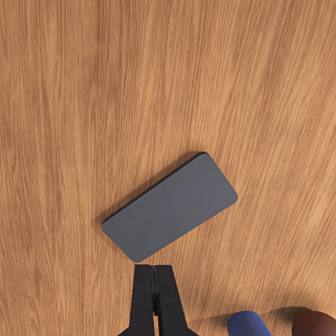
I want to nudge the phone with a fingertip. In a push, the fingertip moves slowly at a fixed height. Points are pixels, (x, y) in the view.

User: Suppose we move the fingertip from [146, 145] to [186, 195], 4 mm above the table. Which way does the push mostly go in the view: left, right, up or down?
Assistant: down

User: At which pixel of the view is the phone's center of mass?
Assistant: [167, 211]

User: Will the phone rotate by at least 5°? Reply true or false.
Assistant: true
